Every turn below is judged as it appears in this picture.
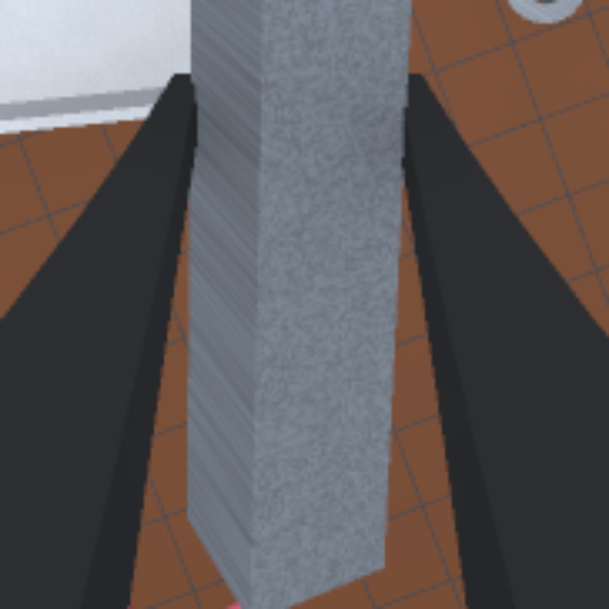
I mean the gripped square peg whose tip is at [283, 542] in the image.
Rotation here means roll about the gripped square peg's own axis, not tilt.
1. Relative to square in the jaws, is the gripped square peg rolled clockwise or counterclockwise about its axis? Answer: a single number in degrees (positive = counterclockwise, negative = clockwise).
28.2
